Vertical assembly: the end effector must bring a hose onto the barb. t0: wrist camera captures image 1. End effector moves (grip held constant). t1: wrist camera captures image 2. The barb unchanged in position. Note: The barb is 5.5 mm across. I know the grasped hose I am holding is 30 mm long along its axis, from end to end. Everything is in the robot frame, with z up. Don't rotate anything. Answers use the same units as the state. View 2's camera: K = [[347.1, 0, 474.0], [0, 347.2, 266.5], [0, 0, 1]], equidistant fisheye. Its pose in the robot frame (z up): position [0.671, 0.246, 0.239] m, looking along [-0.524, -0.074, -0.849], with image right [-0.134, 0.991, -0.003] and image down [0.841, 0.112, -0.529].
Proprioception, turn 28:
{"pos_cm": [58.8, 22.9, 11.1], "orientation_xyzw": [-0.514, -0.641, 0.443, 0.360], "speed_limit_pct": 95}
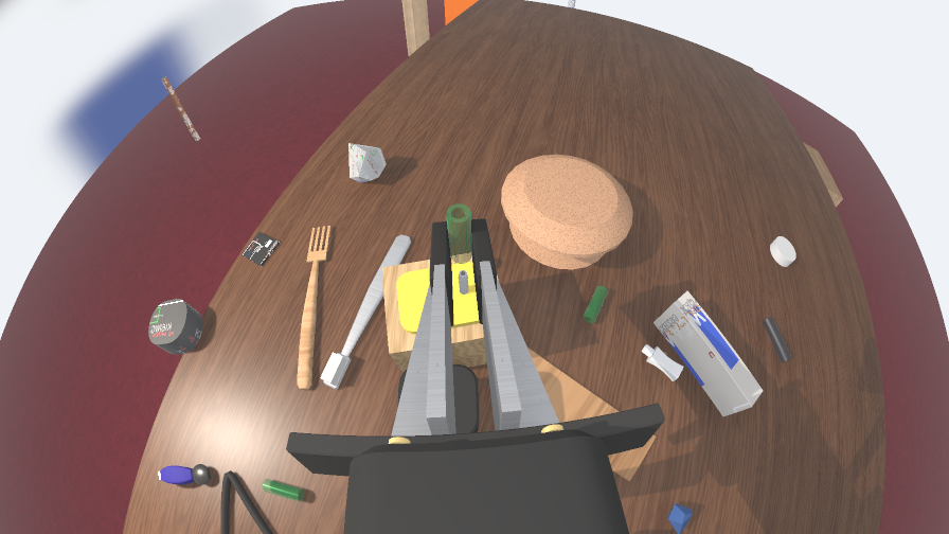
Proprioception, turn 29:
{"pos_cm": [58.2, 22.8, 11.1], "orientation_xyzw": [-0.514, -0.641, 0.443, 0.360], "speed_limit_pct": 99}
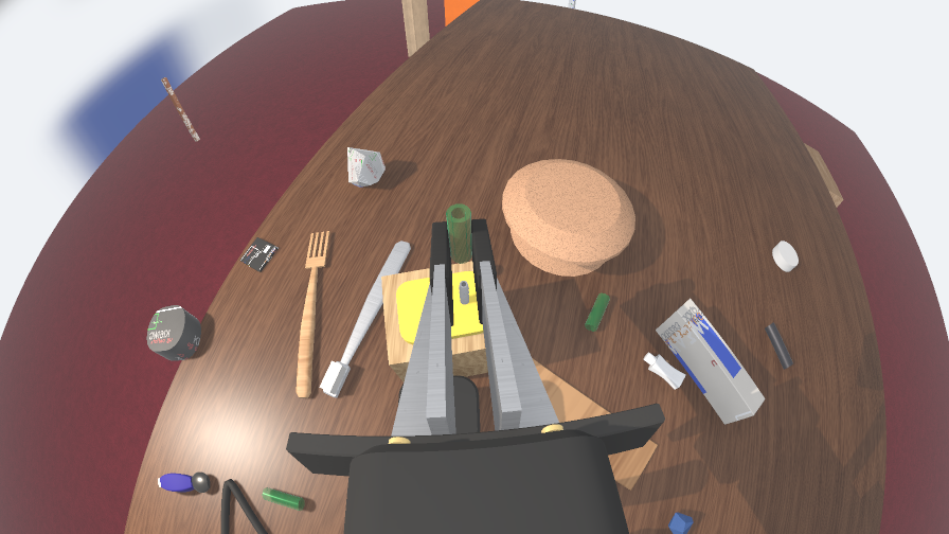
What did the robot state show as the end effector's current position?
[58.2, 22.8, 11.1]

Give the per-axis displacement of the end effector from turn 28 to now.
[-0.6, -0.1, 0.0]

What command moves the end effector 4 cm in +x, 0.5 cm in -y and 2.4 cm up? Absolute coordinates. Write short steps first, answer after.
Now at [58.2, 22.8, 11.1]
Move by [4.0, -0.5, 2.4]
x: 58.2 + 4.0 = 62.2
y: 22.8 - 0.5 = 22.3
z: 11.1 + 2.4 = 13.5
Final answer: [62.2, 22.3, 13.5]

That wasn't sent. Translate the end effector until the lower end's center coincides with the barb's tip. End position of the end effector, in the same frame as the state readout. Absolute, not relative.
[58.3, 22.8, 8.6]
